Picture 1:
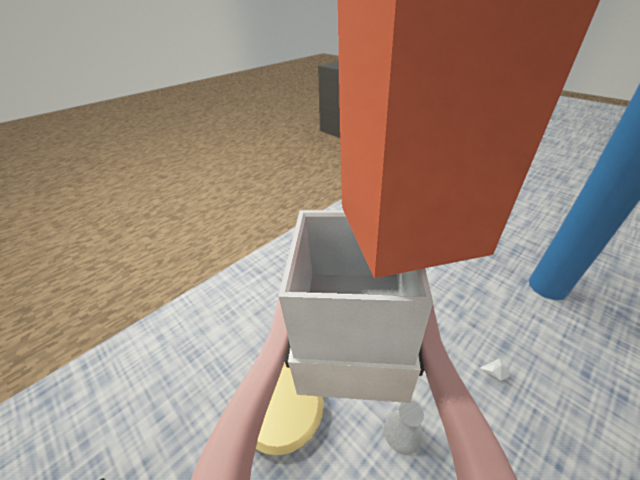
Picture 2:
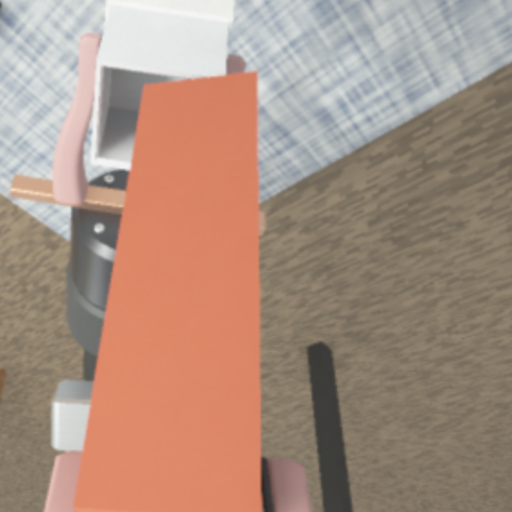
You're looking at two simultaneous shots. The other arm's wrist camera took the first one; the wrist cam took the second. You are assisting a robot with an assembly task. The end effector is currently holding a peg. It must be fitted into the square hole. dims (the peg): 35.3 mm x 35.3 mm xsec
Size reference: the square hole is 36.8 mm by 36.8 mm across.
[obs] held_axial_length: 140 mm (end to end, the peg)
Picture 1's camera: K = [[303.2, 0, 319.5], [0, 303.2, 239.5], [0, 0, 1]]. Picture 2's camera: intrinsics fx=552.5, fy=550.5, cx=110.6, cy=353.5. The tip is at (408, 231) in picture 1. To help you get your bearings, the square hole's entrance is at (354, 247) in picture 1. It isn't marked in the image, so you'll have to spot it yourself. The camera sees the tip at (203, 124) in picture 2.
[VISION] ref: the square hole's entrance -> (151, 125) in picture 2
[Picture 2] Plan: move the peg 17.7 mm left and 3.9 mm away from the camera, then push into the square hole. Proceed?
No. Twist the peg 17° clockwise, as seen from its tail end. Then make that move, and push it straight in.
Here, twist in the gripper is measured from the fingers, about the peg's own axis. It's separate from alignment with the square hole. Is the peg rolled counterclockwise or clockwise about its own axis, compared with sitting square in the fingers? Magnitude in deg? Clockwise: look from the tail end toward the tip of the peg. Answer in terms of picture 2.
Counterclockwise, 7°
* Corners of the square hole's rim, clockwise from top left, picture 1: (305, 214), (405, 214), (422, 294), (288, 289)
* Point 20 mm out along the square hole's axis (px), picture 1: (354, 194)
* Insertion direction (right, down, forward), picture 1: [0.06, 0.76, 0.65]
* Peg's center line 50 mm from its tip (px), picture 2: (195, 231)
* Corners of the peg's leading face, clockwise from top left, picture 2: (148, 85), (253, 72), (253, 159), (162, 167)
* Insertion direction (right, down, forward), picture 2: [0.13, -0.85, 0.51]
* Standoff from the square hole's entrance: 2.6 mm
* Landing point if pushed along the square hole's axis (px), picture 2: (203, 119)
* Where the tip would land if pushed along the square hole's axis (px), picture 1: (407, 237)
